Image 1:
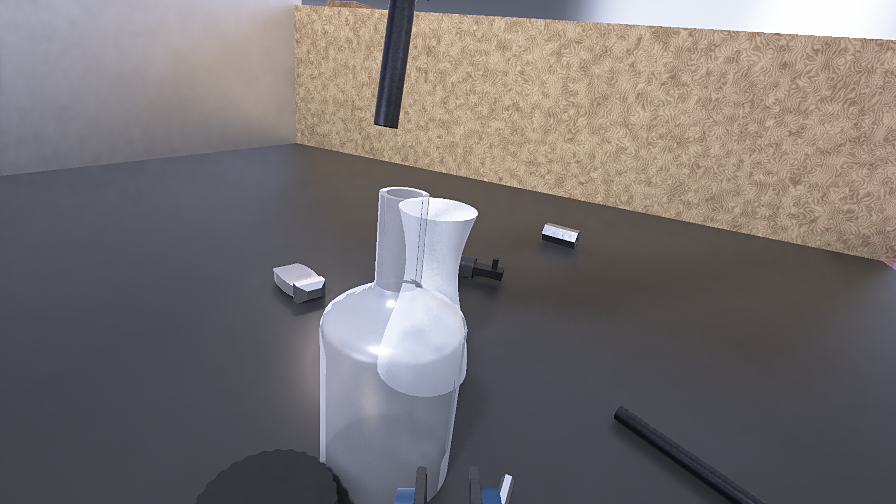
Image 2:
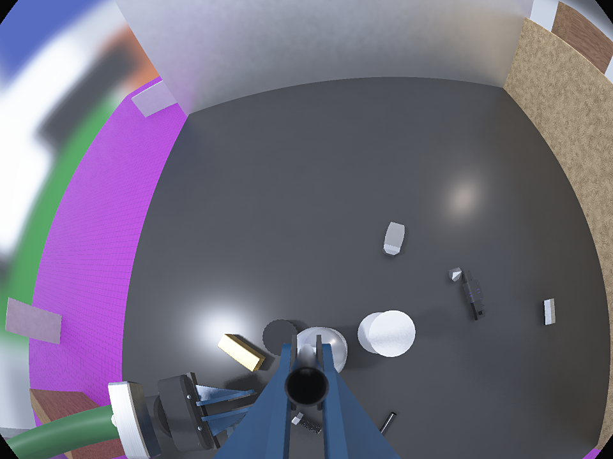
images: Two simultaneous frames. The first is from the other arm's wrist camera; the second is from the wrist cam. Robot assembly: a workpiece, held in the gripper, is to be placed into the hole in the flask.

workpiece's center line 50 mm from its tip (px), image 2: (306, 357)

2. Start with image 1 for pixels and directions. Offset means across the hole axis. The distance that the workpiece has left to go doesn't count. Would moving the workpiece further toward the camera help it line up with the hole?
Yes

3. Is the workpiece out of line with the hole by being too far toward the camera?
No
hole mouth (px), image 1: (404, 193)
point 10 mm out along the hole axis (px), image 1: (407, 161)

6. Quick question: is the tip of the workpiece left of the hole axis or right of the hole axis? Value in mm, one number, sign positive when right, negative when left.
-7.2
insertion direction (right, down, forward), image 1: [-0.11, 0.92, 0.37]
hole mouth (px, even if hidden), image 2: (308, 361)
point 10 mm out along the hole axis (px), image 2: (305, 363)
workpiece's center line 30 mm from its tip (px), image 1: (399, 23)
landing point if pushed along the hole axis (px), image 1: (382, 186)

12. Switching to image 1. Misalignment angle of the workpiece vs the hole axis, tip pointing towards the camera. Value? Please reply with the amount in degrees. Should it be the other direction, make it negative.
9

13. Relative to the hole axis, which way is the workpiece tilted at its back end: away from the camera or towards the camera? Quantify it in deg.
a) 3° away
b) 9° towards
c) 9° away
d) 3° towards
c
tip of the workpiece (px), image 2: (306, 349)
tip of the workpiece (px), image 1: (385, 126)
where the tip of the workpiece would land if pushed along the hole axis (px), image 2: (311, 347)

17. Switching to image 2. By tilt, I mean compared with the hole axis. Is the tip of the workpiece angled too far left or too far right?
Too far left

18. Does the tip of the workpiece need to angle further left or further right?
Further right
